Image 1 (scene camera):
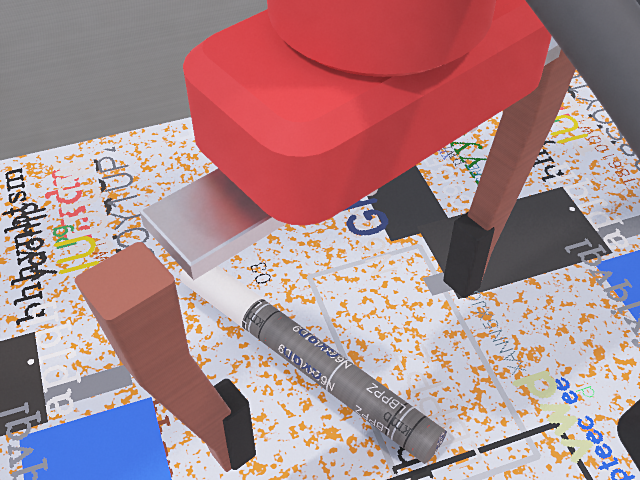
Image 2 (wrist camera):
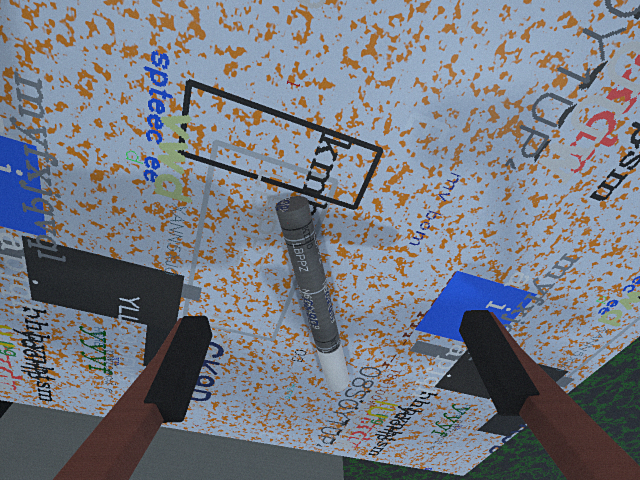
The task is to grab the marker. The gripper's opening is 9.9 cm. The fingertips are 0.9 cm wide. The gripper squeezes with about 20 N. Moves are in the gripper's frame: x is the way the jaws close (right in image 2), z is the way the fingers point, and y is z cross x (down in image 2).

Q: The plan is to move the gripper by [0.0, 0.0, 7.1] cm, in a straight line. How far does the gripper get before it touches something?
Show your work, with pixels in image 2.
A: Path of the gripper's tip: [335, 323] to [329, 230]
Height above the table: 5.7 cm to -1.4 cm
After 5.8 cm, a finger hits the table at [435, 250].
Answer: About 5.8 cm
